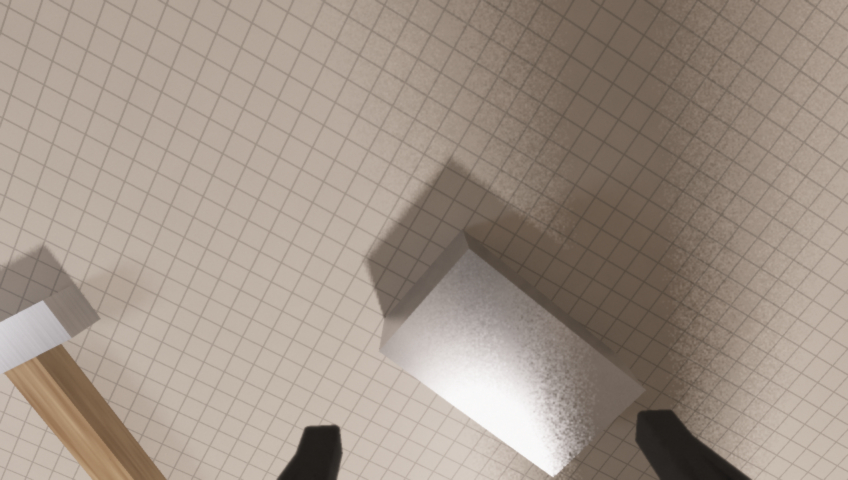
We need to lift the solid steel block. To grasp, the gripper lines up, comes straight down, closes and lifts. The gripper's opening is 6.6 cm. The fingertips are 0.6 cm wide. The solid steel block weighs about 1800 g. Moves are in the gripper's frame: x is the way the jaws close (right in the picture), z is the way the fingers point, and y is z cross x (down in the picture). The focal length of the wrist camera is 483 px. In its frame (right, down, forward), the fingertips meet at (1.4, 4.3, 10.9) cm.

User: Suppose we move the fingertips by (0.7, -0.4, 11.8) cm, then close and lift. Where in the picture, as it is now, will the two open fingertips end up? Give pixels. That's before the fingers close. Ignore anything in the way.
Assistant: (397, 260) and (541, 253)

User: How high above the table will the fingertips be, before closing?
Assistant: 1.8 cm

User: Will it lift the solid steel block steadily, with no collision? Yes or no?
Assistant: No

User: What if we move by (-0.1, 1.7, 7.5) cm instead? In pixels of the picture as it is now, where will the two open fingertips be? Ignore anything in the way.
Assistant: (372, 347) and (544, 339)

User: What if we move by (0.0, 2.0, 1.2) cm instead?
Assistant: (356, 475) and (609, 464)
